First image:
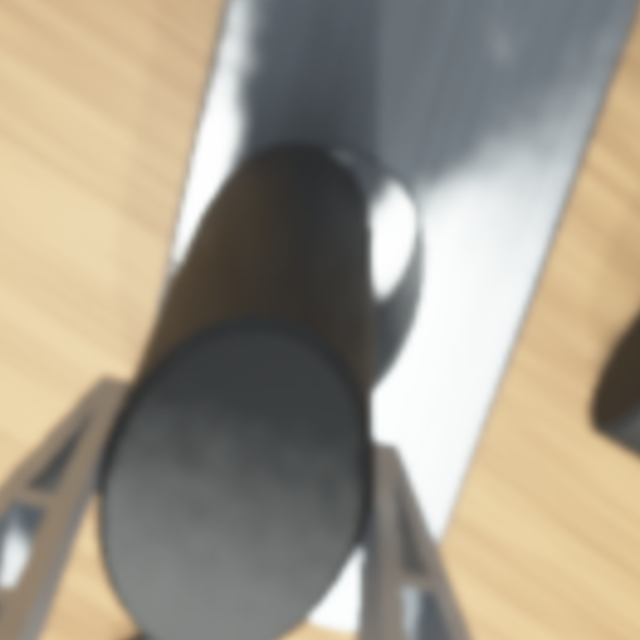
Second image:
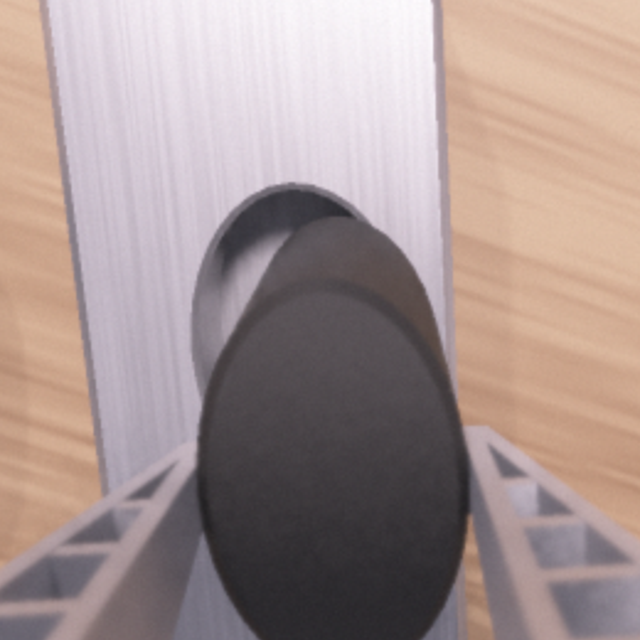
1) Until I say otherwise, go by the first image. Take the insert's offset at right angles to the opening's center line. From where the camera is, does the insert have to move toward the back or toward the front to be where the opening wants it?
back
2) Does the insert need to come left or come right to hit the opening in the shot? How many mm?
Right, 5.5 mm
